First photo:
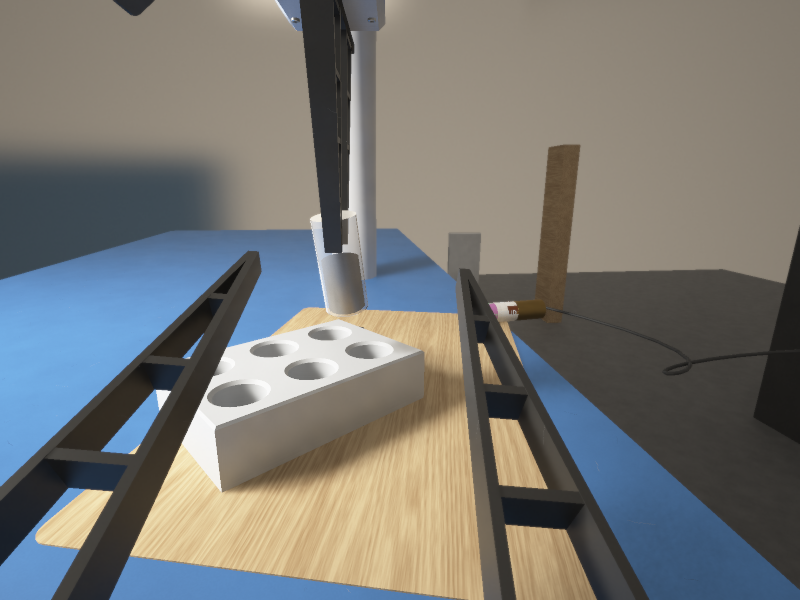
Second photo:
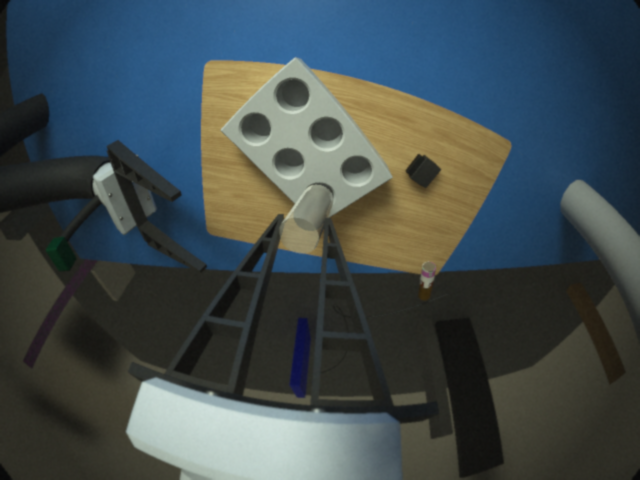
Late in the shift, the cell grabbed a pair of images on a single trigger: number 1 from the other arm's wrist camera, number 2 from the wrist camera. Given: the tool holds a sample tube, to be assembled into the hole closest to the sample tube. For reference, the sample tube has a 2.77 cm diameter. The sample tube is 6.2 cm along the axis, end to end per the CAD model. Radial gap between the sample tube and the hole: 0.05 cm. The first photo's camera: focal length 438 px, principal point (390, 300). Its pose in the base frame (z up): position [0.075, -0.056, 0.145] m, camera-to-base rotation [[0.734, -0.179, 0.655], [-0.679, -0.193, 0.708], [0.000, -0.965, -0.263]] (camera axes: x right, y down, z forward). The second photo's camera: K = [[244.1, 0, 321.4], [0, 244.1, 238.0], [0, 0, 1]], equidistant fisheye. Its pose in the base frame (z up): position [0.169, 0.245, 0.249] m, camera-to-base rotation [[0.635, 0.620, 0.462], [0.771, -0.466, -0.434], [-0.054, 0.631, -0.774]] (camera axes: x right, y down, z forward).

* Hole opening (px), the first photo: (369, 349)
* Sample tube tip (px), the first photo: (347, 308)
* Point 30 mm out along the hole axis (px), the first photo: (368, 306)
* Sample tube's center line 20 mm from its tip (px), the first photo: (343, 280)
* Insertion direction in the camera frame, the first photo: [0.00, 0.96, 0.26]
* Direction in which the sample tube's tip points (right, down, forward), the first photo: [0.10, 0.91, 0.40]
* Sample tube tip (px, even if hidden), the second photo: (318, 199)
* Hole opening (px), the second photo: (319, 196)
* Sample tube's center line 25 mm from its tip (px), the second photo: (311, 211)
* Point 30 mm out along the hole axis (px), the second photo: (317, 213)
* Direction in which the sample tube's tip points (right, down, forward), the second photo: [0.20, -0.53, 0.82]
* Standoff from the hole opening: 29.0 mm
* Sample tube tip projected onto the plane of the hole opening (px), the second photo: (320, 184)
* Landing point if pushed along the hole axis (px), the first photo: (348, 349)
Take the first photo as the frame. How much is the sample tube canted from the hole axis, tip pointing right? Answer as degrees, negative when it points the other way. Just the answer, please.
6
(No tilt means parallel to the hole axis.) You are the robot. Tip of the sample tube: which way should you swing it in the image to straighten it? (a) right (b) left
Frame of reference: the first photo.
b
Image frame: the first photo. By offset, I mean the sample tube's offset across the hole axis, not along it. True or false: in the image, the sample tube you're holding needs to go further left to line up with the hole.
False
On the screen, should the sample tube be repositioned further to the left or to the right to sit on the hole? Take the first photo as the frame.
It should be repositioned further to the right.
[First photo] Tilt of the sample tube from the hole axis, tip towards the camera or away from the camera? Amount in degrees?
8° away
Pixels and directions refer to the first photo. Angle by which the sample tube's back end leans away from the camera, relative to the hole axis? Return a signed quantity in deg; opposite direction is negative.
-8
